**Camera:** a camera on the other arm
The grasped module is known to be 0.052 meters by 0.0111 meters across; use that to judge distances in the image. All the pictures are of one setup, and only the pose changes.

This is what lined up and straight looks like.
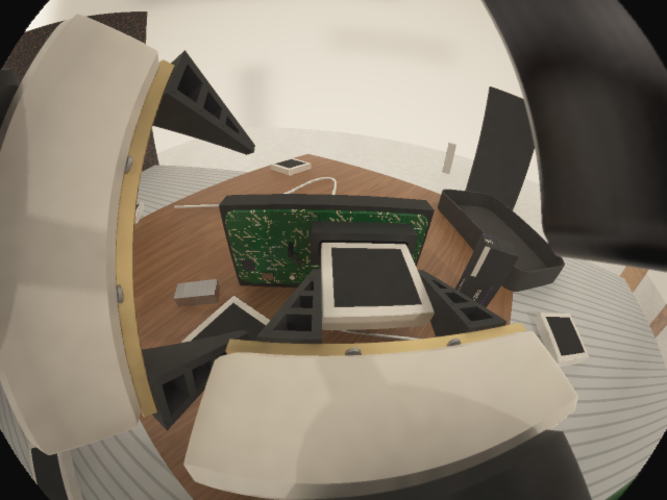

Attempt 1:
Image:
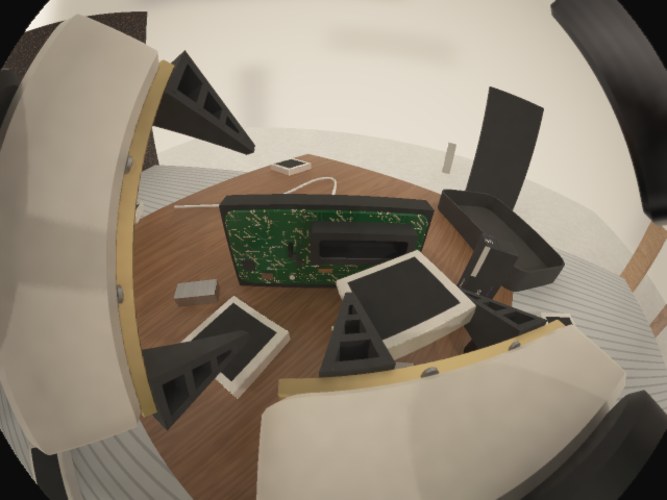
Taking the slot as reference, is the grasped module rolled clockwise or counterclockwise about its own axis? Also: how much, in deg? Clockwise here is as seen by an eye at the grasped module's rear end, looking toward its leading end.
Counterclockwise, 16 degrees
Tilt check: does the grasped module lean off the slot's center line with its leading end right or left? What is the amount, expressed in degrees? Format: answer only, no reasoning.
Left, 14 degrees

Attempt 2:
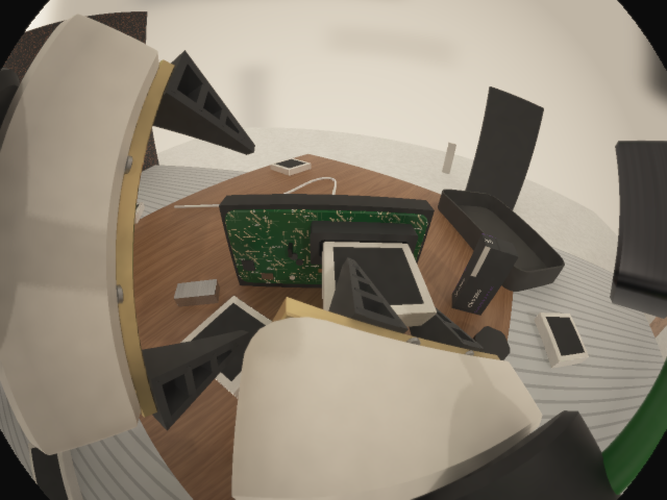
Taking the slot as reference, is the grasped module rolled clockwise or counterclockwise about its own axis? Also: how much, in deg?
0 degrees
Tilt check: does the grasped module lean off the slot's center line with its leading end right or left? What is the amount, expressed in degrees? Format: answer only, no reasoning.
0 degrees
